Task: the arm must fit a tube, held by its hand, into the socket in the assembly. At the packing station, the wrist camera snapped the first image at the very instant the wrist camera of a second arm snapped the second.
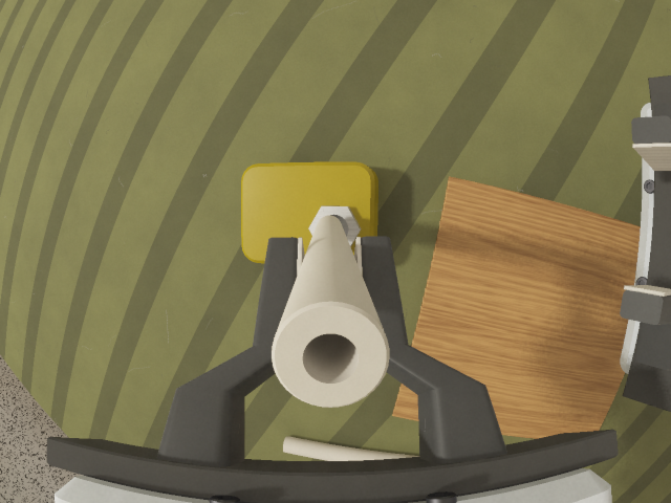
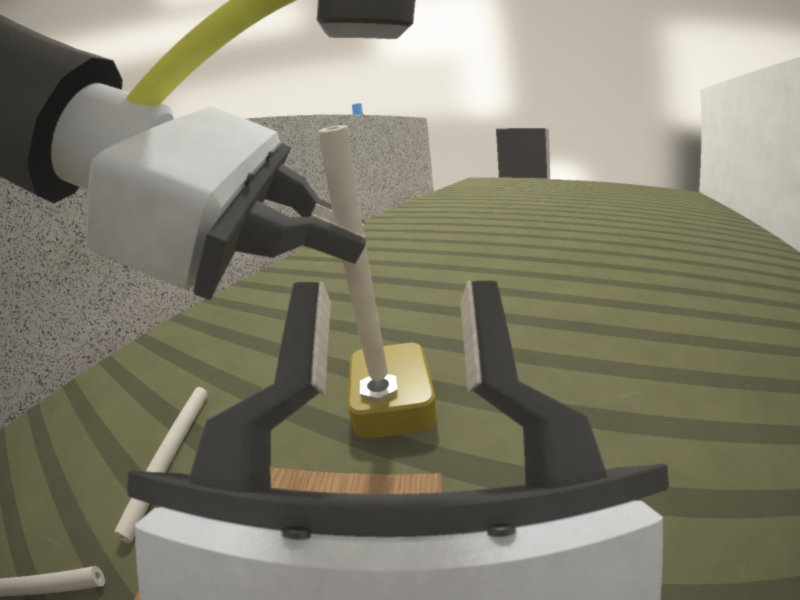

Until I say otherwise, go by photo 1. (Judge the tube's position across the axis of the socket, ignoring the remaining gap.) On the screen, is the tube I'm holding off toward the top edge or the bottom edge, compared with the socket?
top

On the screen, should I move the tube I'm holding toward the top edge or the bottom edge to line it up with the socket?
bottom

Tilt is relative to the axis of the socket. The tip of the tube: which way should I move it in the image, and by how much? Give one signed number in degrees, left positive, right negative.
-13°

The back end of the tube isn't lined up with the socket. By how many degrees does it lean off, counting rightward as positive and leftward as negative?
+13°

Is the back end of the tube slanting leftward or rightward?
It slants rightward.
